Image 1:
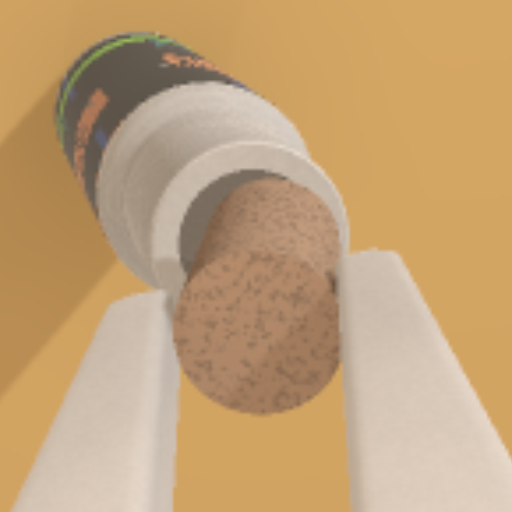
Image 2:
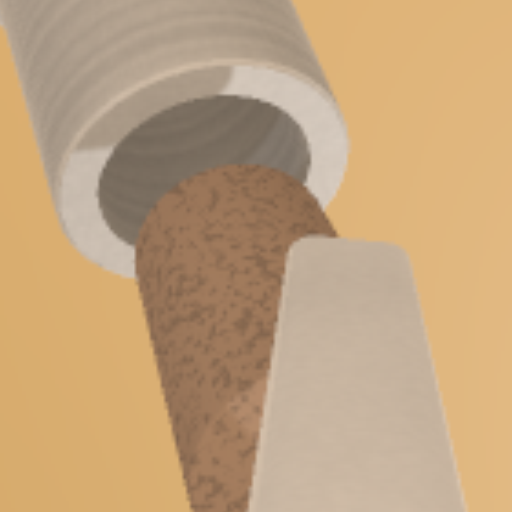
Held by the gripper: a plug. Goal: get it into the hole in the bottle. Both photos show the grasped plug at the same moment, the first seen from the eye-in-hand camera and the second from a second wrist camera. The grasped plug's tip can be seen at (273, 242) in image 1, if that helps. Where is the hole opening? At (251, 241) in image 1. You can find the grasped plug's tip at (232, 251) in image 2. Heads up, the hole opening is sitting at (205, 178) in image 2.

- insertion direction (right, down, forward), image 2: [-0.30, -0.68, 0.67]
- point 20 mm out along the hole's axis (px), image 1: (282, 276)
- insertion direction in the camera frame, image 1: [-0.17, -0.06, 0.98]
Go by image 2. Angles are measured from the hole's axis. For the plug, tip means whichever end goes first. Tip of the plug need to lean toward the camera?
Yes
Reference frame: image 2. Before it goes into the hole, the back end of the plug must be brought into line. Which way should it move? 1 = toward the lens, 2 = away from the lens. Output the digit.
2
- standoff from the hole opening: 7 mm
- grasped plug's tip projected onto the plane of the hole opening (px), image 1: (262, 232)
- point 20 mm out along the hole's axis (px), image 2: (272, 365)
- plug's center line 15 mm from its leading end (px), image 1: (266, 287)
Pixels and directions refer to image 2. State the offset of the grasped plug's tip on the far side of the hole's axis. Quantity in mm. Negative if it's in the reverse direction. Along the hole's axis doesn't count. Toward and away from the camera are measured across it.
+2
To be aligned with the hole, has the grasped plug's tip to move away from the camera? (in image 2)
no
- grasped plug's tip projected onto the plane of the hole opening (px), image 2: (212, 193)
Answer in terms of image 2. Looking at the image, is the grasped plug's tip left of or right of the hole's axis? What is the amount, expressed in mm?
0 mm
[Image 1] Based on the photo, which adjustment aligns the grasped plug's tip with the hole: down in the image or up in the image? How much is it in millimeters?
1 mm down
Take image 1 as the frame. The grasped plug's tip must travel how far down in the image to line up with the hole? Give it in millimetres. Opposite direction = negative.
+1
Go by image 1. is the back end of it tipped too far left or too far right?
left
